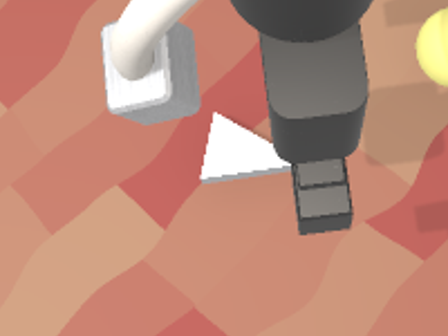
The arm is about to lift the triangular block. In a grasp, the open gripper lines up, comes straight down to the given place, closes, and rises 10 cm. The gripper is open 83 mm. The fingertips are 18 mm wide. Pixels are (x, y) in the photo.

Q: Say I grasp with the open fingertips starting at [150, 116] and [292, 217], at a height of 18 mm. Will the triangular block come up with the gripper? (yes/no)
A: no
